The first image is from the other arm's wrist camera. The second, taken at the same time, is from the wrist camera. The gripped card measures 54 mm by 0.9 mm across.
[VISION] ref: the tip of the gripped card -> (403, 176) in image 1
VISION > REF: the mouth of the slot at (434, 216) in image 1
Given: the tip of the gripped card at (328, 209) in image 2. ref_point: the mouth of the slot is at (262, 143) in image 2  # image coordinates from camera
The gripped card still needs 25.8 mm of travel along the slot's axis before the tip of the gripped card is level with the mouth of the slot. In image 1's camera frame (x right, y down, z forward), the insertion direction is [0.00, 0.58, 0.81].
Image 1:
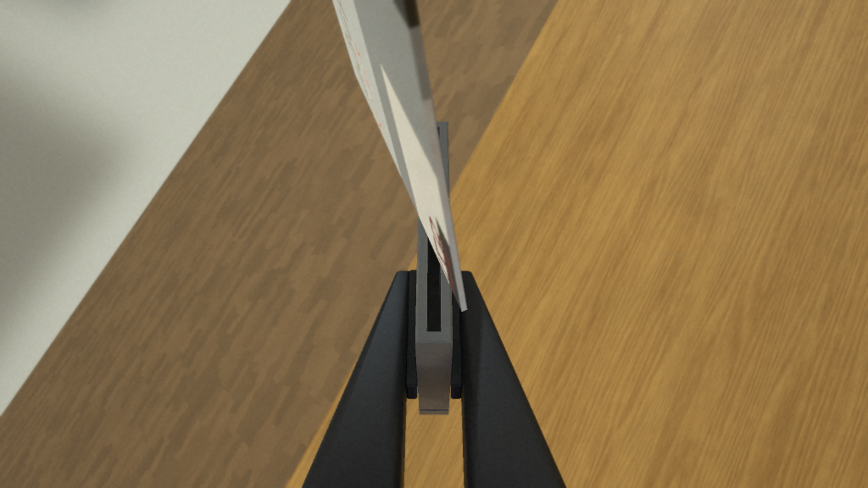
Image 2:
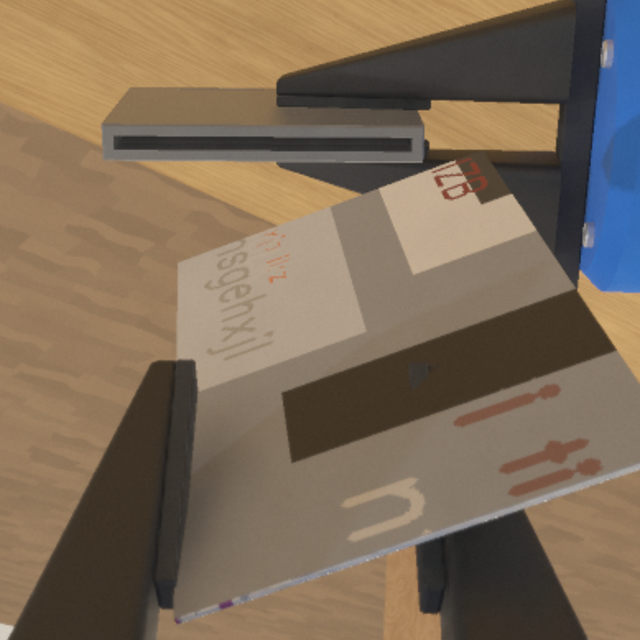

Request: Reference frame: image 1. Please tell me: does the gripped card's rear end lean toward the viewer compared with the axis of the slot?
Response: yes
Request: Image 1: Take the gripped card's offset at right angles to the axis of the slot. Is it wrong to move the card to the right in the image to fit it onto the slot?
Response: No
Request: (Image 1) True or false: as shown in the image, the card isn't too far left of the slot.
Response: False
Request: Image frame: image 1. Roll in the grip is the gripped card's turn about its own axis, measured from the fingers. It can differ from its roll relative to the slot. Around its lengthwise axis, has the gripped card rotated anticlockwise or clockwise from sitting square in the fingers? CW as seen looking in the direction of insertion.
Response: anticlockwise
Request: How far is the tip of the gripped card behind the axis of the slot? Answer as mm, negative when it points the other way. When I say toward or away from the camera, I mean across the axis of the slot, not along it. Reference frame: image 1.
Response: -12
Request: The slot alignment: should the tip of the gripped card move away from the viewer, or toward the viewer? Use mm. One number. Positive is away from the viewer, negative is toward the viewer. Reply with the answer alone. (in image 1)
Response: 12
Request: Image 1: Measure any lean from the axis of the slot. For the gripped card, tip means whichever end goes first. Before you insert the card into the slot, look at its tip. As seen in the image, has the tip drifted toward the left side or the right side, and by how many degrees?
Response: The right side, 7 degrees
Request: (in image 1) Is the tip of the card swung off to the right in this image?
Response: Yes.
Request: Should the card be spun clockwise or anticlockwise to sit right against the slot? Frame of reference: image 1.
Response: clockwise
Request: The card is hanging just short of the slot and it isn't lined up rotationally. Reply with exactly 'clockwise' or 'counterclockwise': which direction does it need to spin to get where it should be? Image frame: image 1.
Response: clockwise
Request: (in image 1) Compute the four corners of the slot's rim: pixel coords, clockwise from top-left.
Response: (428, 126), (439, 126), (441, 331), (426, 331)
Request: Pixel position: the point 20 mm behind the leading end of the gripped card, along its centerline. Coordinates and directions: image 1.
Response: (381, 91)
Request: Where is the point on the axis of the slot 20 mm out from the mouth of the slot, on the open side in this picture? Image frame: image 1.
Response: (434, 150)
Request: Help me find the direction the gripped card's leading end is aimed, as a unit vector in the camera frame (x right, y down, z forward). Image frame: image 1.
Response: [0.12, 0.50, 0.86]
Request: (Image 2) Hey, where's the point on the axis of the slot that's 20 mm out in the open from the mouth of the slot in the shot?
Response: (258, 170)
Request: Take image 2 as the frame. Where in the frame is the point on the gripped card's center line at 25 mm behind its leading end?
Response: (347, 274)
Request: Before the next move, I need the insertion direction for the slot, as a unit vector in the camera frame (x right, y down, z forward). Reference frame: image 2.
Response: [0.02, -0.36, 0.93]
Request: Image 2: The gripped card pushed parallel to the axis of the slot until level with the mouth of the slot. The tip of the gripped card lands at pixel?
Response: (326, 171)
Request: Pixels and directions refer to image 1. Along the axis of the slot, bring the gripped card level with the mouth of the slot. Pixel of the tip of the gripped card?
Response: (409, 261)
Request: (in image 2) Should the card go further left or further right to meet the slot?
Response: left
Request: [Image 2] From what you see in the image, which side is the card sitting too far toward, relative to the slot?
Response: The right
